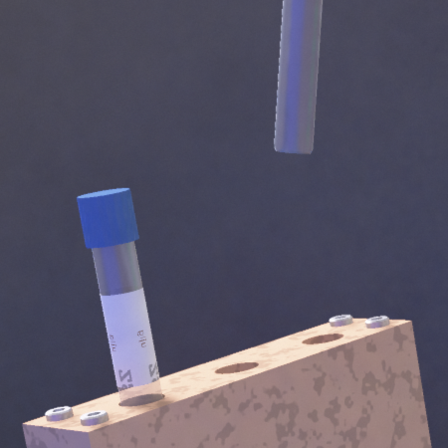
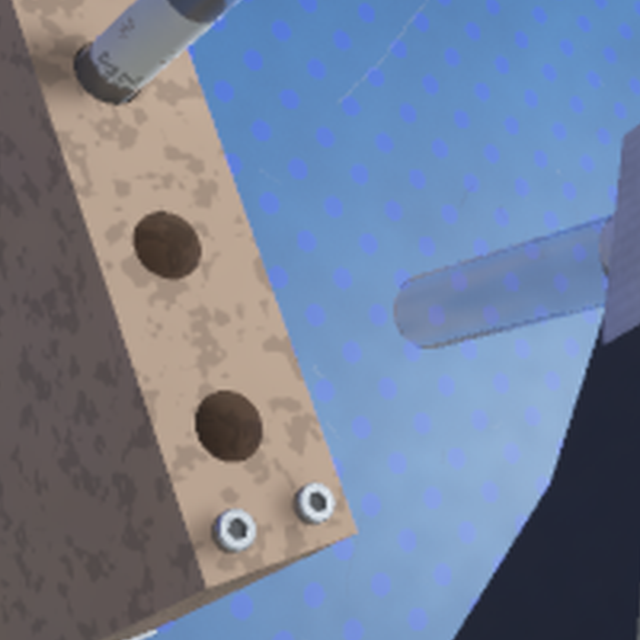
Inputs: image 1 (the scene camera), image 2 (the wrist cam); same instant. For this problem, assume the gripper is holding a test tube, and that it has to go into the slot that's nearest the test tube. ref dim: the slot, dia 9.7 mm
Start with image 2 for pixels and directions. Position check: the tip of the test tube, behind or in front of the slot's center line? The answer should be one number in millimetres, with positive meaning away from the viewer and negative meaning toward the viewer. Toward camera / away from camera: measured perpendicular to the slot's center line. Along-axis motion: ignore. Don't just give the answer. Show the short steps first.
Image 2: tip at (423, 312), slot at (229, 426)
Image 1: tip at (293, 152), slot at (323, 338)
Let g be the gap along the axis, d the offset away from image 2's camera, and s the offset downward in image 2
s ≈ 0.1 mm
In image 2 it looks 24.0 mm out along the axis: 0.57 g + 0.82 d = 24.0
In image 1 it looks 41.9 mm out along the axis: 0.98 g + 0.11 d + 0.15 s = 41.9
Solving: g = 42.8 mm, d = -0.5 mm
Answer: -0.5

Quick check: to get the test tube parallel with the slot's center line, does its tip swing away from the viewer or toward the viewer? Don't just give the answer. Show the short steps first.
Tip at (423, 312)
30 mm back along its center line: (582, 267)
If it were straight, that would be at (595, 210)
The difference has a component of 34.6 px toward the viewer
At about 6.61 px/mm, that's 34.6 / 6.61 = 5.2 mm
Its tail end leans asin(5.2 / 30) = 10° that way, so its tip points away from the viewer
Answer: Toward

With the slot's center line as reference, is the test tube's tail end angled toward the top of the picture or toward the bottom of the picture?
Down

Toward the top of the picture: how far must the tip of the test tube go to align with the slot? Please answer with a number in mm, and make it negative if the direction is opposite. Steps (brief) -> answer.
Tip at (423, 312), slot at (229, 426)
Gap along the axis ≈ 42.6 mm
Pushed straight in, it lands at (228, 427)
Its miss has a component of 1.0 px toward the bottom of the picture
Scale that way ≈ 7.75 px/mm
Offset = 1.0 / 7.75 = 0.1 mm
Answer: 0.1
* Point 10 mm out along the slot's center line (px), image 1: (315, 295)
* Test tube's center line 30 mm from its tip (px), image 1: (301, 15)
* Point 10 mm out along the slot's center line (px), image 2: (270, 401)
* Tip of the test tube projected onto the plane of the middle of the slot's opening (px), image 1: (324, 338)
